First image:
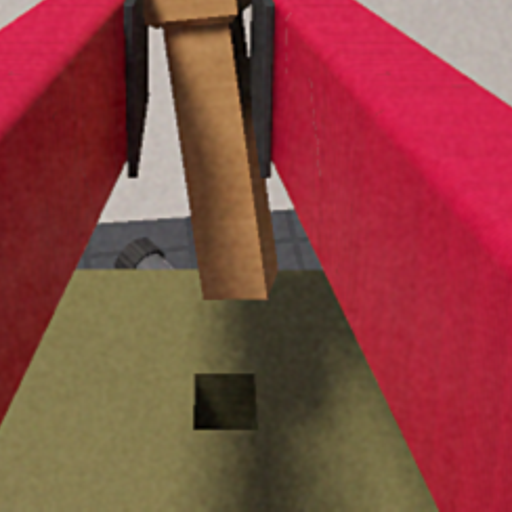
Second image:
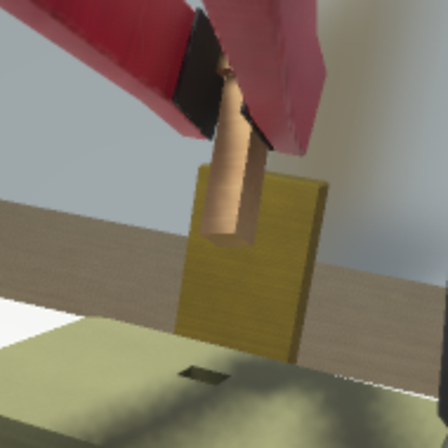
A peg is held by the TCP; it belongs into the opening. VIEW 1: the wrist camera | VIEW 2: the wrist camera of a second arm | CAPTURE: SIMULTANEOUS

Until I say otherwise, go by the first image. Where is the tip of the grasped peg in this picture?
(241, 284)

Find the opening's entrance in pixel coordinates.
(224, 400)

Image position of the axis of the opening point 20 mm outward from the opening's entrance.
(227, 316)

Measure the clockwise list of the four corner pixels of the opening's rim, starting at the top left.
(193, 373), (254, 373), (257, 429), (193, 429)

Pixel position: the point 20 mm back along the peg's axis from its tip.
(220, 141)

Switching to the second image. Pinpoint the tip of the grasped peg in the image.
(226, 240)

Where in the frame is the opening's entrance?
(203, 375)

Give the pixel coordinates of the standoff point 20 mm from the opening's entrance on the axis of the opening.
(217, 289)

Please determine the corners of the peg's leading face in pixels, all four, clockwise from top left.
(199, 234), (234, 233), (253, 246), (218, 247)

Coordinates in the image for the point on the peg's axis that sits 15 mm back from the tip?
(236, 174)

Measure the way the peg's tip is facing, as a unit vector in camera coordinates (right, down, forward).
[-0.16, 0.97, -0.20]

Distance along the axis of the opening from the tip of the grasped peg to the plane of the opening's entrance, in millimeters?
31.9 mm

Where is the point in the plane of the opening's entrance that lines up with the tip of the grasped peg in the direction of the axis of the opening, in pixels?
(204, 381)

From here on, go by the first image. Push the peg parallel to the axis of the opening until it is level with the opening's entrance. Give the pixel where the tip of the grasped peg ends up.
(236, 425)

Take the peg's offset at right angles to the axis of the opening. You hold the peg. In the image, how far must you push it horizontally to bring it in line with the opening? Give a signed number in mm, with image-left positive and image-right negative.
+1.9 mm

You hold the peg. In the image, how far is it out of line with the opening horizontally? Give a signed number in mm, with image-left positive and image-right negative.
-1.9 mm

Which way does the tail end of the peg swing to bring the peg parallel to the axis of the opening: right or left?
right

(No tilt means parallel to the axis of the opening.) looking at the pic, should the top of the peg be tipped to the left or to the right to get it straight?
right

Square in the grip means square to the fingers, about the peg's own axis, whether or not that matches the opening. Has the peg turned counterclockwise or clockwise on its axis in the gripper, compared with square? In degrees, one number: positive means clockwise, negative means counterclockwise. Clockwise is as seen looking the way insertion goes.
15

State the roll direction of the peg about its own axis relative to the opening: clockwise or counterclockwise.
clockwise

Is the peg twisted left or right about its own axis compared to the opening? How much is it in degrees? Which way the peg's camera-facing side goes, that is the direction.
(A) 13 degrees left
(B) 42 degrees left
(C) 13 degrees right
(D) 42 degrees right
A

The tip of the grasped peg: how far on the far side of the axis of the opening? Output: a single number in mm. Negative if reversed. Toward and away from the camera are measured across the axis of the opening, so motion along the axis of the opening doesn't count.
-4.0

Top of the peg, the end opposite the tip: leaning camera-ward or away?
Away

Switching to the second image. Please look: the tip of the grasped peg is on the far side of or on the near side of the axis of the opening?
near side

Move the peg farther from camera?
Yes
